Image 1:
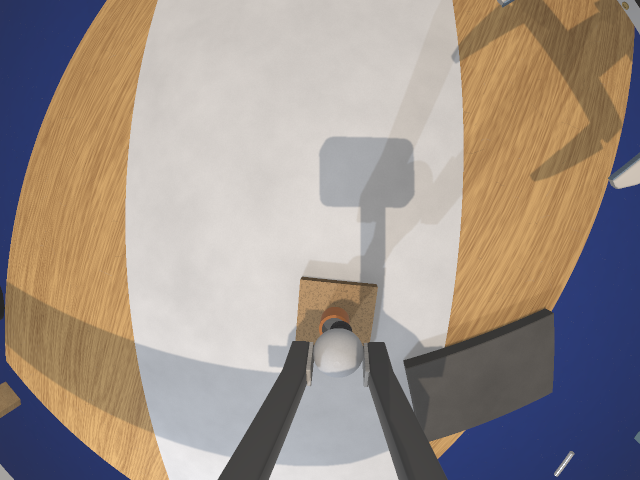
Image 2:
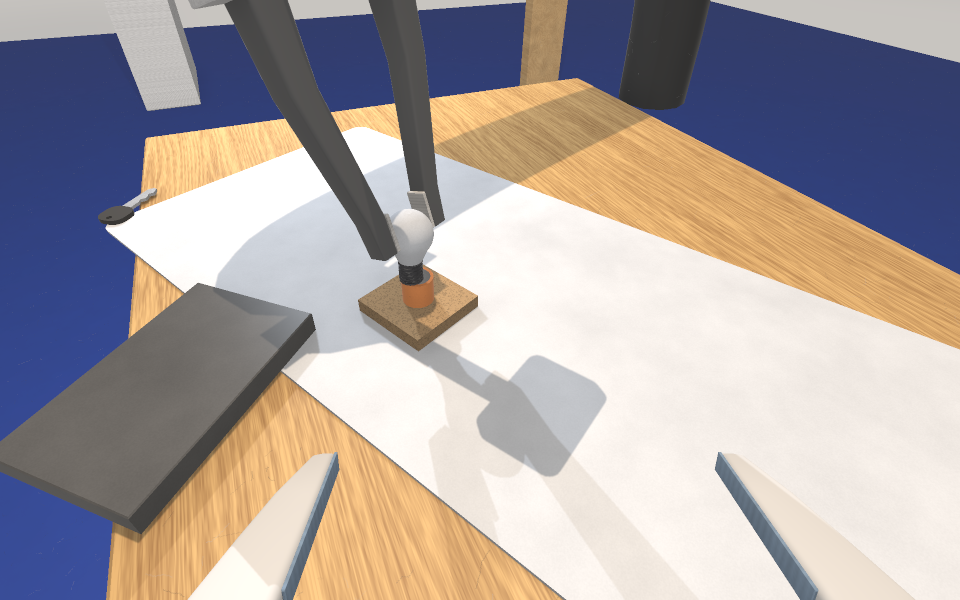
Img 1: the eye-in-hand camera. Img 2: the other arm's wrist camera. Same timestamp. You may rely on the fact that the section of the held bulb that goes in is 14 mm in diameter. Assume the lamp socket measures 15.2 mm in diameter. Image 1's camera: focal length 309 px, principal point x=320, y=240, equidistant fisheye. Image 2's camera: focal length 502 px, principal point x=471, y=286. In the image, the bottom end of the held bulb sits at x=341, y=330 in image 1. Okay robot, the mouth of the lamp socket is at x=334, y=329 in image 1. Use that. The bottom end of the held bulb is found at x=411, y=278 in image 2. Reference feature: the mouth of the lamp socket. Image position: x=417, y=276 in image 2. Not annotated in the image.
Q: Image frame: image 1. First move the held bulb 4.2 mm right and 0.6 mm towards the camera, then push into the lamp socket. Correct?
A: Not yet. That move goes the wrong way. Tilt the held bulb's tail end 2 degrees right, pivoting on its leading end. Shift the held bulb 4.2 mm left and 0.6 mm towards the camera. Then guide it straight in.

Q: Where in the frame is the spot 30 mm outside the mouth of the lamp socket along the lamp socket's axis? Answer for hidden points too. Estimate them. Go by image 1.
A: x=332, y=351

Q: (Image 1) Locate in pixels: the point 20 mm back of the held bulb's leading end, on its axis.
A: x=339, y=344

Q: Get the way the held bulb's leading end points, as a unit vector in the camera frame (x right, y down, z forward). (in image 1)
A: [0.11, -0.10, 0.99]

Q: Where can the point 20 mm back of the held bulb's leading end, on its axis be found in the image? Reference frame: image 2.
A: x=409, y=249

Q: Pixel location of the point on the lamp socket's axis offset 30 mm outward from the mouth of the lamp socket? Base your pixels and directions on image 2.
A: x=414, y=232

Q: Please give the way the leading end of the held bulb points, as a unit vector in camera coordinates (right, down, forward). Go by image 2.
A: [-0.04, 0.79, 0.61]

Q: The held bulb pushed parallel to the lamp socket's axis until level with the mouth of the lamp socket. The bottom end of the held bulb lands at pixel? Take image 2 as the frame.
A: x=411, y=279

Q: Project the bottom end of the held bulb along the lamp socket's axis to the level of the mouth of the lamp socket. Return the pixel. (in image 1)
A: x=341, y=330

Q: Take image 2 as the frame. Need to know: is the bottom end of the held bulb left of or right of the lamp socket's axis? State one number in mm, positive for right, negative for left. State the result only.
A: -3.4

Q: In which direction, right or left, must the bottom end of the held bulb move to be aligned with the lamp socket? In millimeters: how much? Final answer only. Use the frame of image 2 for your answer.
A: 3.4 mm right
